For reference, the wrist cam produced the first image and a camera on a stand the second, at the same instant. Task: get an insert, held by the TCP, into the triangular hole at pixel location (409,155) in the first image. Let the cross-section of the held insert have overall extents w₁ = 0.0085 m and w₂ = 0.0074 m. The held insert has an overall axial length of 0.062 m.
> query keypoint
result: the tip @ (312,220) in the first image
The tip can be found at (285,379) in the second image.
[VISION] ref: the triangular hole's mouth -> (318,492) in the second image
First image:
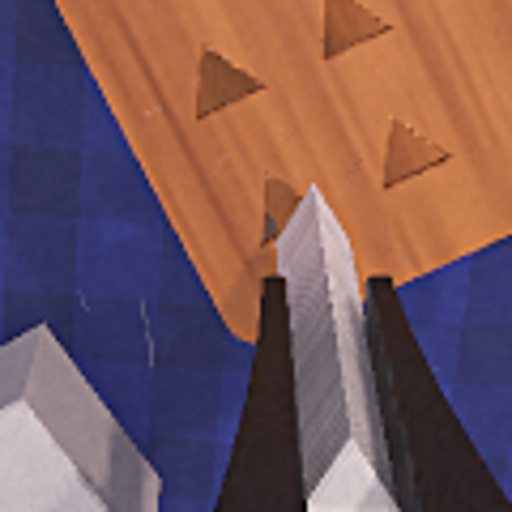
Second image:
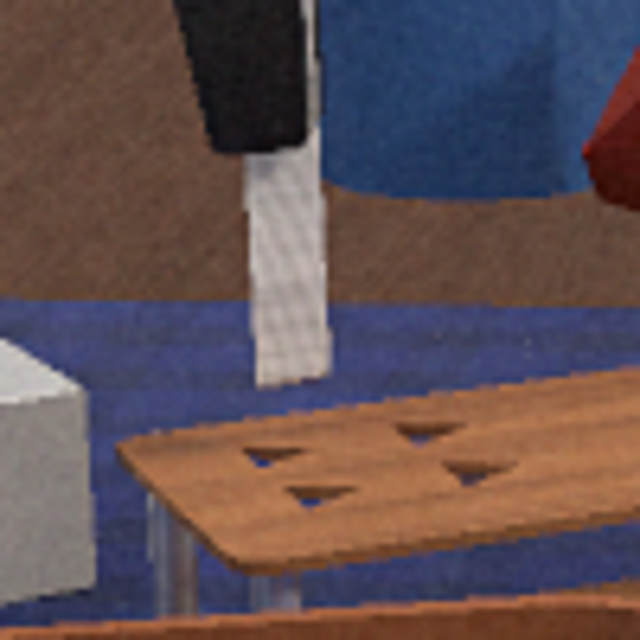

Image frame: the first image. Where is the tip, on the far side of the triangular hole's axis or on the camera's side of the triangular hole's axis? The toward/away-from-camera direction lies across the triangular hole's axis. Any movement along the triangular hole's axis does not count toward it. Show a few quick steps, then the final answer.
The first image: tip at (312,220), triangular hole at (409,155)
The second image: tip at (285,379), triangular hole at (318,492)
Let g be the gap along the axis, d the offset away from the first image's camera, and s the offset to the right in the first image
s ≈ -12.9 mm
In the first image it looks 3.3 mm out along the axis: 0.33 g + 0.94 d + 0.1 s = 3.3
In the second image it looks 12.5 mm out along the axis: 0.95 g - 0.03 d - 0.3 s = 12.5
Solving: g = 9.1 mm, d = 1.7 mm
Answer: Far side
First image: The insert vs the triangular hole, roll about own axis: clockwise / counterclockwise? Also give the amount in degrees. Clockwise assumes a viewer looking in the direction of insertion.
Clockwise, 26 degrees
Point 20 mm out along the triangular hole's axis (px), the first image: (429,212)
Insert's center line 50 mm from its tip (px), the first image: (340,422)
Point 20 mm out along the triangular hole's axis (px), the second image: (309,312)
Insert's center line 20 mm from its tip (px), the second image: (276,201)
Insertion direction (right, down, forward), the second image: [0.02, 0.96, 0.28]
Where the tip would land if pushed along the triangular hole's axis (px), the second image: (289,459)
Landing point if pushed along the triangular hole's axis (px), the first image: (308,193)
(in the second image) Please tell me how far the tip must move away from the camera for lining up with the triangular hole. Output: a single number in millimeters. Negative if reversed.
-12.7
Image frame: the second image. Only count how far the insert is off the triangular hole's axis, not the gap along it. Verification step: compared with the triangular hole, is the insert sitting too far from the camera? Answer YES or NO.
YES
